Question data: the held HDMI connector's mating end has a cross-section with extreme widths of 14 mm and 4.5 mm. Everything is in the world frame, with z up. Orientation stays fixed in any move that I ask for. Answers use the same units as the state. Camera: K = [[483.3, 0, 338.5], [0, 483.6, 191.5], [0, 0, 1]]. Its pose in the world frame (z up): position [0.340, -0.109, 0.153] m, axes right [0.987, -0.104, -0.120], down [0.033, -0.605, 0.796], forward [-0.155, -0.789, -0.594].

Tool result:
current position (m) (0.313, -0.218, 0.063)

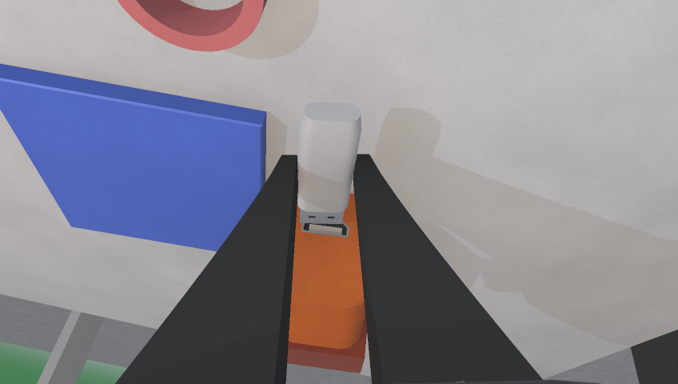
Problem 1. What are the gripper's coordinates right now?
(0.313, -0.218, 0.063)

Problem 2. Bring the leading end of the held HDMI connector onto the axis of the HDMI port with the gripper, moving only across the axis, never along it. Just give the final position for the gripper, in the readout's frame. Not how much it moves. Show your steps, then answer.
Now at (0.313, -0.218, 0.063)
Move by (0.002, 0.000, 0.001)
x: 0.313 + 0.002 = 0.315
y: -0.218 + 0.000 = -0.218
z: 0.063 + 0.001 = 0.064
=> (0.315, -0.218, 0.064)
